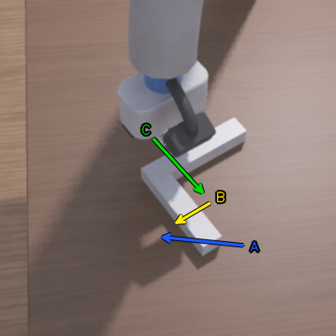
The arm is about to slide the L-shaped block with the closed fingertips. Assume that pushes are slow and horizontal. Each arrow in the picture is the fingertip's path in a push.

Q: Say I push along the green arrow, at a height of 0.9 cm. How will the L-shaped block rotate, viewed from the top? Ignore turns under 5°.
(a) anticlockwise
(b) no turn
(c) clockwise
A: b
